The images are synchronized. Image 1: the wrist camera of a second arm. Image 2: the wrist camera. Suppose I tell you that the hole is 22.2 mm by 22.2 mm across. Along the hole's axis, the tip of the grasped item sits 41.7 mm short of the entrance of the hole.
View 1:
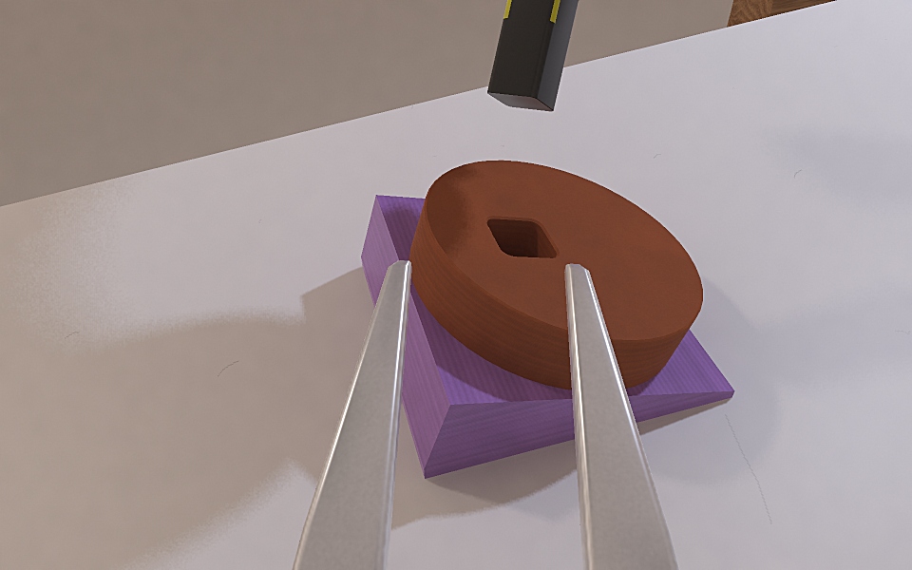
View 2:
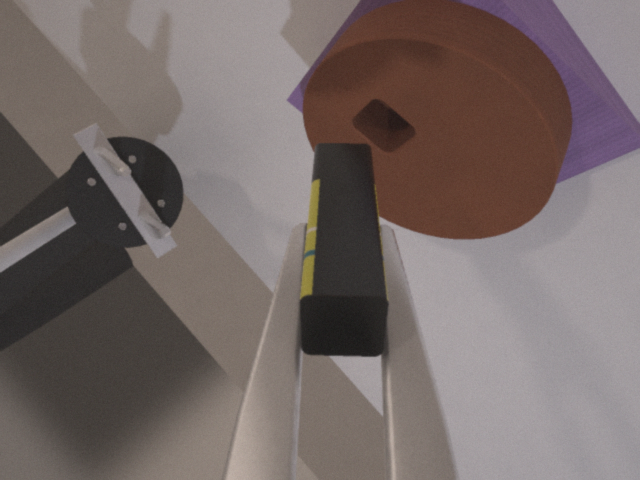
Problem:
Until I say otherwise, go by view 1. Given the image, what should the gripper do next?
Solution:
Swing the grasped item's tail end 8 degrees right and 32 degrees towards the camera, pivoting on its tip. Roll it 35 degrees clockwise, as seen from its tail end. Move the grasped item 0.0171 m right and 0.0114 m towards the camera. Then guide it straight in.
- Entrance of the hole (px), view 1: [522, 236]
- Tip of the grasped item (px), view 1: [520, 102]
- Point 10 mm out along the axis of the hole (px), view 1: [531, 213]
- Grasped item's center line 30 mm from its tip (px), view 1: [540, 12]
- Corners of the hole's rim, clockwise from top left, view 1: [484, 216], [538, 219], [561, 257], [504, 254]
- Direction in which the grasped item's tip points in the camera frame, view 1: [-0.22, 0.97, 0.07]
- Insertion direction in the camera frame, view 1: [-0.27, 0.76, 0.60]
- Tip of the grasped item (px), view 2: [342, 168]
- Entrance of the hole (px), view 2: [382, 128]
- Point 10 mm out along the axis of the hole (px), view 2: [372, 144]
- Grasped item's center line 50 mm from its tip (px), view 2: [342, 262]
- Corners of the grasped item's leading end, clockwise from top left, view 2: [314, 142], [371, 143], [368, 192], [314, 191]
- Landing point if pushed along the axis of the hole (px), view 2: [391, 90]
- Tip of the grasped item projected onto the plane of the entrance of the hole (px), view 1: [483, 204]
